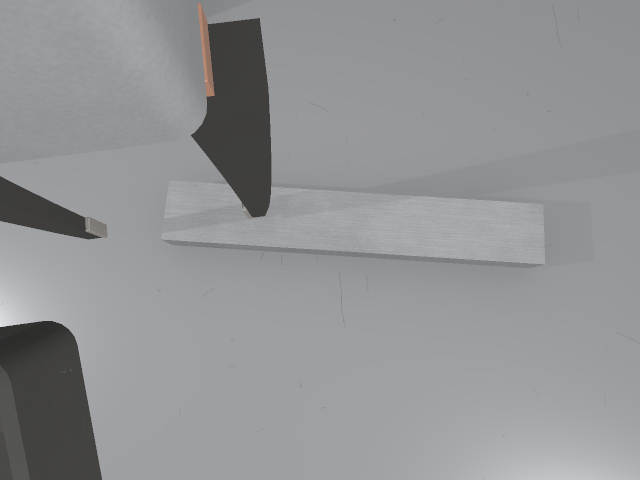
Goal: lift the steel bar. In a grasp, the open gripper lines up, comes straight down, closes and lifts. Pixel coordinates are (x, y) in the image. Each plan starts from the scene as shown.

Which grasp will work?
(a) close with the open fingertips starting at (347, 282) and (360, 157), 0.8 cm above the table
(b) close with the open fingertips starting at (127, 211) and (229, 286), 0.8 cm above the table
(a)

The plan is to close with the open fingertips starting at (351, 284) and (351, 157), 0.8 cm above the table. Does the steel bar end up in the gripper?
Yes.

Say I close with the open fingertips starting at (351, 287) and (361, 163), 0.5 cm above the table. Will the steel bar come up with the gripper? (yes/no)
yes

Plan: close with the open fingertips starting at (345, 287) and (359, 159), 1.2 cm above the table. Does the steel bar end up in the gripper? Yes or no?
Yes

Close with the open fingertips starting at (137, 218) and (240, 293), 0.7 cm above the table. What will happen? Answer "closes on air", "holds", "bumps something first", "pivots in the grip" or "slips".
slips

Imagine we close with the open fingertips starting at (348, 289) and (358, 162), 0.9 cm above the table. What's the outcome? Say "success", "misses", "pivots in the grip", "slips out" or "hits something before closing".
success

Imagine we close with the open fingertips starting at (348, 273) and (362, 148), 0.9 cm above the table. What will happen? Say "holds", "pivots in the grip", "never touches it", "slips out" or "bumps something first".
holds
